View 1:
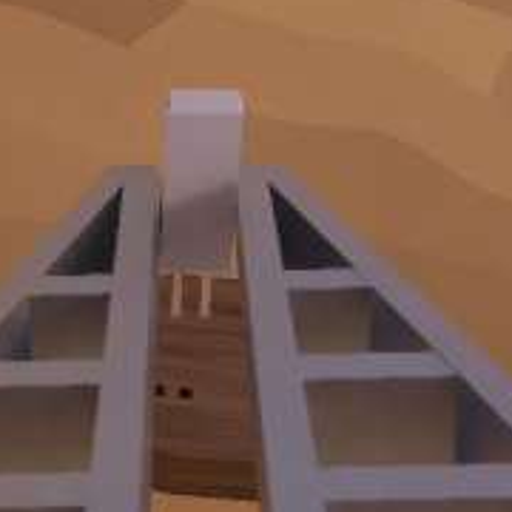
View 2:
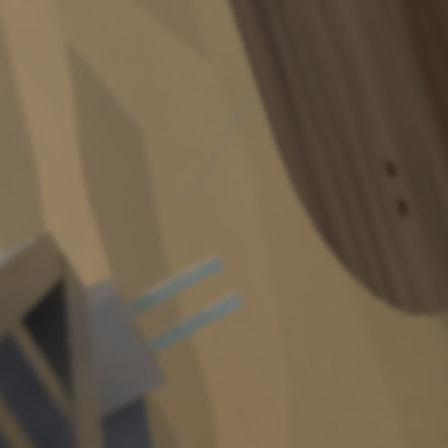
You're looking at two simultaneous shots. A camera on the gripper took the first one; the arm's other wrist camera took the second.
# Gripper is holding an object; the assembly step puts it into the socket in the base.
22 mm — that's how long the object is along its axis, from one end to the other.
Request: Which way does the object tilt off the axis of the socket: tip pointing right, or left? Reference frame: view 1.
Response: Right
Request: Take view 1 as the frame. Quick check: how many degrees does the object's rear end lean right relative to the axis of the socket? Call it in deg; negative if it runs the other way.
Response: -11
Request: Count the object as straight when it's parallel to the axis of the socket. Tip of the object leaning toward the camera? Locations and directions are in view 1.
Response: Yes
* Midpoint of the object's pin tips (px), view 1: (189, 313)
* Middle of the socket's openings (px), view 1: (172, 390)
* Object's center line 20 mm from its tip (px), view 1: (202, 123)
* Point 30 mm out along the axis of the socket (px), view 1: (238, 184)
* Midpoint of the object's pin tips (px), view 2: (229, 279)
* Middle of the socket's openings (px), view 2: (396, 190)
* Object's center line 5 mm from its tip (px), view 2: (153, 320)
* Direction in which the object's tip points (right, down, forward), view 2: [0.89, -0.46, 0.04]
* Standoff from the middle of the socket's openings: 11.9 mm
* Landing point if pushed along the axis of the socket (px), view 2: (395, 198)
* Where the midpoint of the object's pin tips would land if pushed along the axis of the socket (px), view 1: (167, 386)
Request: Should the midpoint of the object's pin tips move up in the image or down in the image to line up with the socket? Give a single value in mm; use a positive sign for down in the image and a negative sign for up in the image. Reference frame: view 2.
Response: -0.4
